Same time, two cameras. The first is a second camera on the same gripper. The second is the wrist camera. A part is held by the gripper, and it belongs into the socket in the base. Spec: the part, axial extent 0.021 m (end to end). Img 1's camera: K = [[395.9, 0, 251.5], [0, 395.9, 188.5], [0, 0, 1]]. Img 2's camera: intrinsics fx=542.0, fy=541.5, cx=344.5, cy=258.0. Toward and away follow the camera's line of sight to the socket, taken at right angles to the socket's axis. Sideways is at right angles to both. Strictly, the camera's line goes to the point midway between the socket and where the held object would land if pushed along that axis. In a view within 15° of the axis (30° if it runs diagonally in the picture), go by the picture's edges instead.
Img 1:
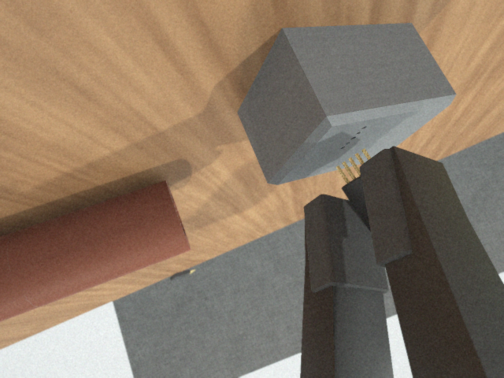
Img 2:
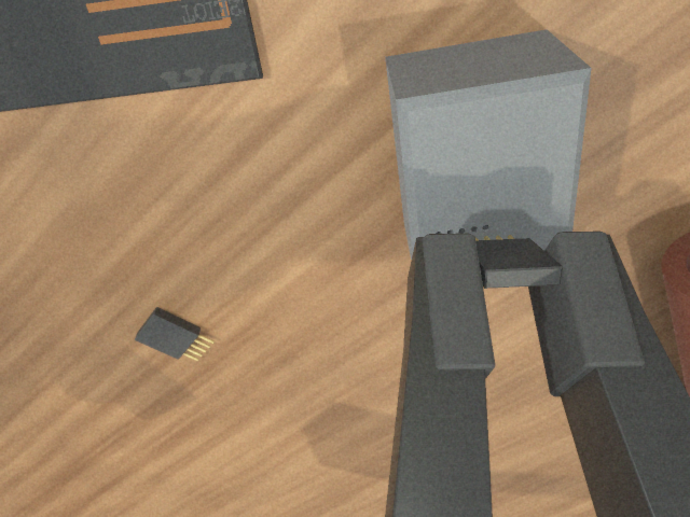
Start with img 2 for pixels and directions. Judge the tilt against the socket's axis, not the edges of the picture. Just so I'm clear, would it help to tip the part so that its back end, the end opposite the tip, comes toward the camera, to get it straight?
No
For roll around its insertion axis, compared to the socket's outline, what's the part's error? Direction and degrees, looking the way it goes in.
Clockwise 9°
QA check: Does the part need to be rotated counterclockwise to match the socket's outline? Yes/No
Yes
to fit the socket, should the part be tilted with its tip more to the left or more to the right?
right
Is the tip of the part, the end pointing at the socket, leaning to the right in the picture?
No
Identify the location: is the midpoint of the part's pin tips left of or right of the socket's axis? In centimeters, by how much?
right, 0.42 cm
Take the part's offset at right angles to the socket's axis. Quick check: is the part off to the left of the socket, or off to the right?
It's off to the right.
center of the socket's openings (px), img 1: [352, 138]
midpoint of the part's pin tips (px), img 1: [349, 158]
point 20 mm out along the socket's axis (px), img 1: [388, 206]
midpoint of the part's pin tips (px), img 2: [486, 238]
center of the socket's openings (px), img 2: [462, 231]
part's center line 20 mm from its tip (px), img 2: [521, 275]
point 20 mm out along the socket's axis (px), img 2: [482, 291]
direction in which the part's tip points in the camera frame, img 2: [-0.07, -0.37, 0.93]
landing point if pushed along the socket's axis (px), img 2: [482, 228]
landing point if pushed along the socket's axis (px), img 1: [343, 146]
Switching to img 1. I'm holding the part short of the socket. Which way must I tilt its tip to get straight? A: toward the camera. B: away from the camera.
B
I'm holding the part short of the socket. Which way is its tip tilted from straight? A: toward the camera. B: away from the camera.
A
